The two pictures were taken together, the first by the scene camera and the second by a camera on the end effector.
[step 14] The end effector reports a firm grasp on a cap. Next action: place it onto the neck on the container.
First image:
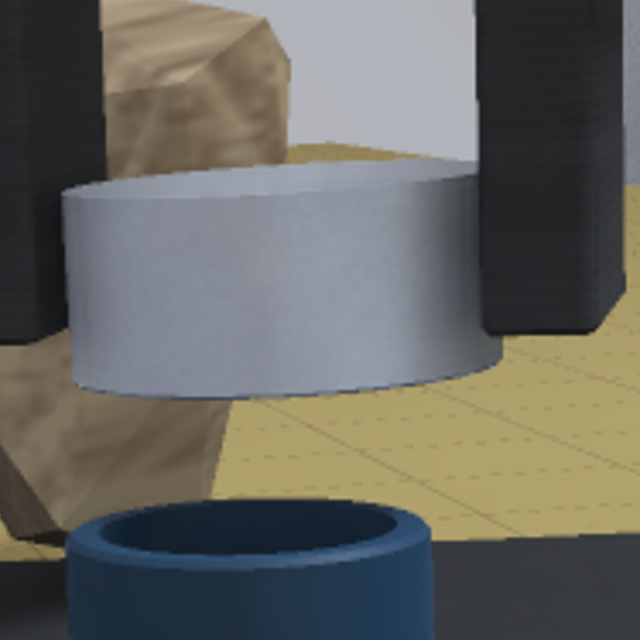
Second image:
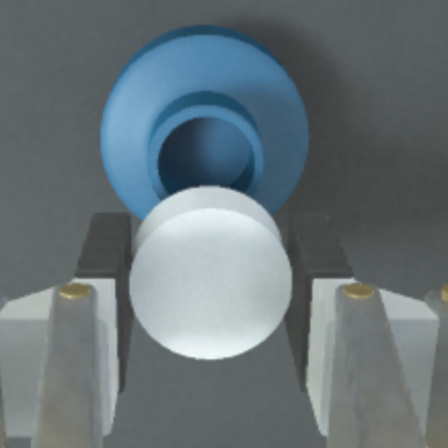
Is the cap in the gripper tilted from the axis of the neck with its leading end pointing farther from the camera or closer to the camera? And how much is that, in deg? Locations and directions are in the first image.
0 deg
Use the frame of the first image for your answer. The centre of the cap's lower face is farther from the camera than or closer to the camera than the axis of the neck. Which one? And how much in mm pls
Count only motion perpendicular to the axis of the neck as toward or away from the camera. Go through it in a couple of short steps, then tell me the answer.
The first image: leading end at (285, 369), neck at (246, 527)
The second image: leading end at (208, 259), neck at (206, 165)
Let g be the gap along the axis, d the offset away from the first image's camera, and s the offset to the right in the first image
s ≈ 3.1 mm
In the first image it looks 11.4 mm out along the axis: 0.98 g + 0.18 d = 11.4
In the second image it looks 19.0 mm out along the axis: 0.28 g + 0.95 d + 0.1 s = 19.0
Solving: g = 8.5 mm, d = 17.2 mm
Answer: farther, 17.2 mm
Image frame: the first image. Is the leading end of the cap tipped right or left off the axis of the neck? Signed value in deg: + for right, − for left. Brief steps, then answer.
Leading end at (285, 369)
10 mm back along its center line: (279, 231)
If it were straight, that would be at (281, 231)
The difference has a component of 2.0 px left
At about 14.05 px/mm, that's 2.0 / 14.05 = 0.1 mm
Its back end leans asin(0.1 / 10) = 1° that way, so its leading end points right
Answer: 1
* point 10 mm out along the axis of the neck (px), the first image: (241, 380)
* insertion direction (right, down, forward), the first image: [0.06, 0.98, 0.17]
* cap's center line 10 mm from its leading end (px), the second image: (210, 278)
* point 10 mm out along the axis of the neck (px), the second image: (207, 179)
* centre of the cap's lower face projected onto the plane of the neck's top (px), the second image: (207, 243)
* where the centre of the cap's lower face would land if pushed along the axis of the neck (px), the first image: (289, 484)
